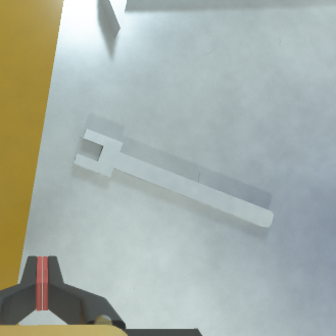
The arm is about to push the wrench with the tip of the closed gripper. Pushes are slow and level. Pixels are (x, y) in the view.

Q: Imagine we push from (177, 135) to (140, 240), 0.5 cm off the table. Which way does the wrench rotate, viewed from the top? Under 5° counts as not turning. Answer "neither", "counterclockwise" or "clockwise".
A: counterclockwise
